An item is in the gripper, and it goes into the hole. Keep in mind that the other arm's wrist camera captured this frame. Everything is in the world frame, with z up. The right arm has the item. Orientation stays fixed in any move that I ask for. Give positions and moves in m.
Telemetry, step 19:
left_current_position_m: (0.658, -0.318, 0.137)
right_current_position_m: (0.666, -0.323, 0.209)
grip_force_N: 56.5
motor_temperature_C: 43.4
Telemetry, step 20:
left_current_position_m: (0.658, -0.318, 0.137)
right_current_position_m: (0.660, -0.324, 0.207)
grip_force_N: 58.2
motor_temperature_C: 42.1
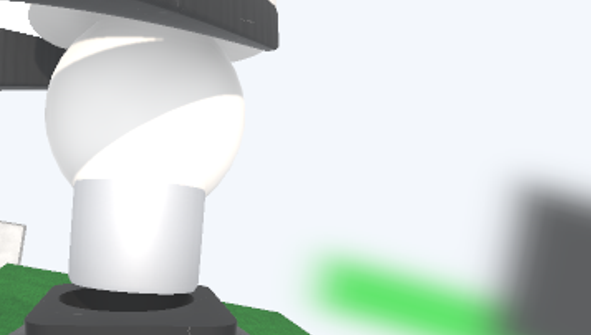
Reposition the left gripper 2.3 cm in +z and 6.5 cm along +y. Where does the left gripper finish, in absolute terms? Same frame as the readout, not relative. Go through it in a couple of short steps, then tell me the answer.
Now at (0.658, -0.318, 0.137)
Move by (0.000, 0.065, 0.023)
x: 0.658 + 0.000 = 0.658
y: -0.318 + 0.065 = -0.253
z: 0.137 + 0.023 = 0.160
Answer: (0.658, -0.253, 0.160)
